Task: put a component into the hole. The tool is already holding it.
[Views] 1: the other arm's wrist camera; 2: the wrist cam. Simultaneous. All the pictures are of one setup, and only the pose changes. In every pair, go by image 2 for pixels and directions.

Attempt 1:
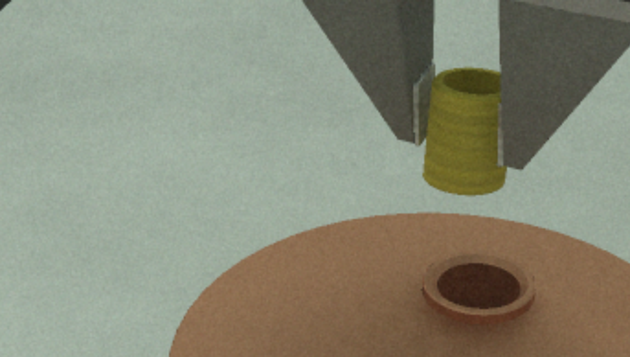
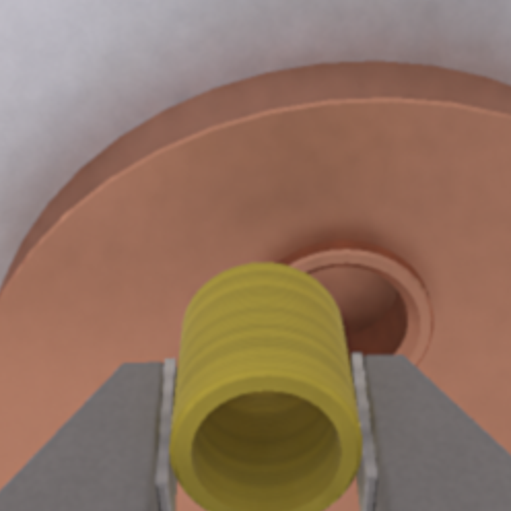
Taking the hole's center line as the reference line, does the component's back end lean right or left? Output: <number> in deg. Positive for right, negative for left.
0
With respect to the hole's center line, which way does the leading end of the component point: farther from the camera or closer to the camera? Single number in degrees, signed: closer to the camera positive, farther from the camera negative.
-5
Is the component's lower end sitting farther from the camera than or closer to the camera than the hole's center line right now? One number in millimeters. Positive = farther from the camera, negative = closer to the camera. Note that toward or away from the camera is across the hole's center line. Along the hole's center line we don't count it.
-13
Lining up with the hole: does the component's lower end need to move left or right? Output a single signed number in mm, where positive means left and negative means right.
-10
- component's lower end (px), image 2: (262, 334)
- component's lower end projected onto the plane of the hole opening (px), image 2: (260, 256)
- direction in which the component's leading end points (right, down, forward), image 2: [-0.02, -0.39, 0.92]
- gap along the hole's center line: 17 mm

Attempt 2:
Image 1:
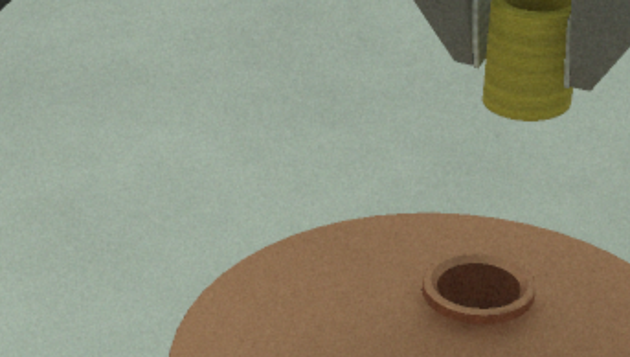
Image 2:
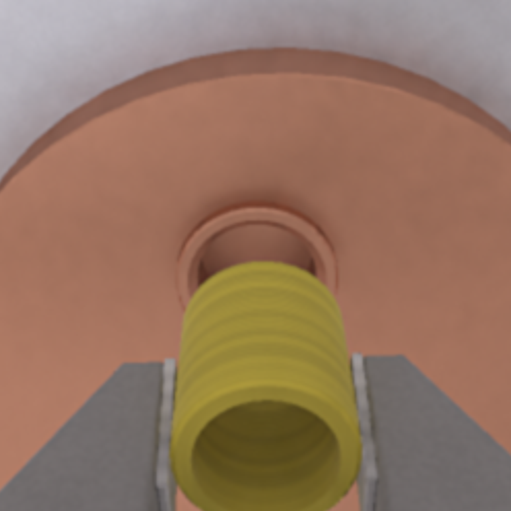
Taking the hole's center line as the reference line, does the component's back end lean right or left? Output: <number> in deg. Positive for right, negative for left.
0
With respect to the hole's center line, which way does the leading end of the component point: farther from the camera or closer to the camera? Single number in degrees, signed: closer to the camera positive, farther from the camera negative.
1
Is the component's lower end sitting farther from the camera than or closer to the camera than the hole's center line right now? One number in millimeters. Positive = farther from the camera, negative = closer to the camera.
-15
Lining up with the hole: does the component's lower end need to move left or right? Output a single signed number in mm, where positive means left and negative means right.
1
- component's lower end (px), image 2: (262, 331)
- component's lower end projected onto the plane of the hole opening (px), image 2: (259, 196)
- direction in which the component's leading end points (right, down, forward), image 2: [-0.02, -0.43, 0.90]
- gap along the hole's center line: 37 mm

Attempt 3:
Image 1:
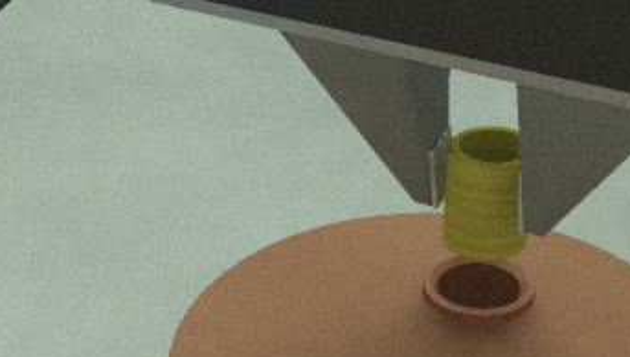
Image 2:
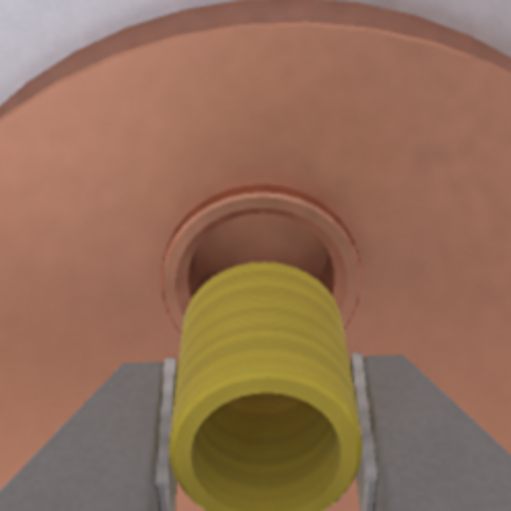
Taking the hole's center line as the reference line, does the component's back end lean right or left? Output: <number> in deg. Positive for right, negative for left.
0
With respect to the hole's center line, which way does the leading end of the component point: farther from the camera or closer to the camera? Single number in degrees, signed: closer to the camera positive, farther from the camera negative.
0
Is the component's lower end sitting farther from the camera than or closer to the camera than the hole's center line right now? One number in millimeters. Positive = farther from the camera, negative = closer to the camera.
0
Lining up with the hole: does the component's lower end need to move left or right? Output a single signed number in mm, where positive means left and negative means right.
0
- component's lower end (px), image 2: (262, 333)
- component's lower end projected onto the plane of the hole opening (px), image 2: (261, 286)
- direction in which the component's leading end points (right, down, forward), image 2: [-0.02, -0.40, 0.92]
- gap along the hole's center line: 11 mm
